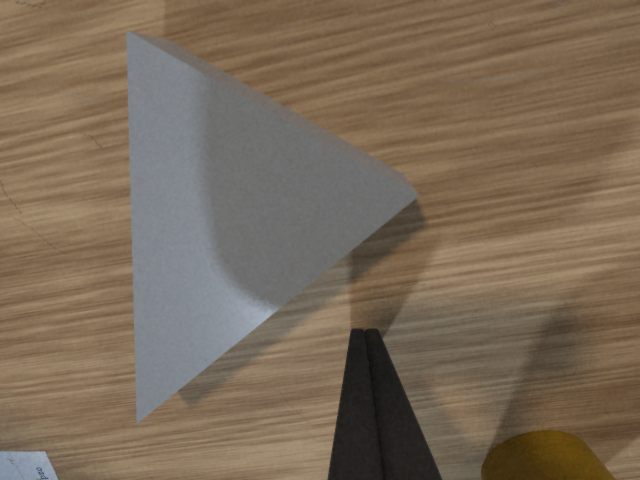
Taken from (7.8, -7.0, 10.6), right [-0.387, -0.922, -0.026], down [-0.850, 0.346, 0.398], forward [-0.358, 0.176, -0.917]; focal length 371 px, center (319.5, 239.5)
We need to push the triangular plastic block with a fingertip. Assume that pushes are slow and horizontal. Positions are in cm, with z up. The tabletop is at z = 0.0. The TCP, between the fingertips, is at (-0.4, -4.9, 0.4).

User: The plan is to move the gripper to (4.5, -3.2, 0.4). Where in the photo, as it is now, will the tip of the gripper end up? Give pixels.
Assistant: (254, 240)

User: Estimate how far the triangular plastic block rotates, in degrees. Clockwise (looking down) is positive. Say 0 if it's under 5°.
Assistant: 0
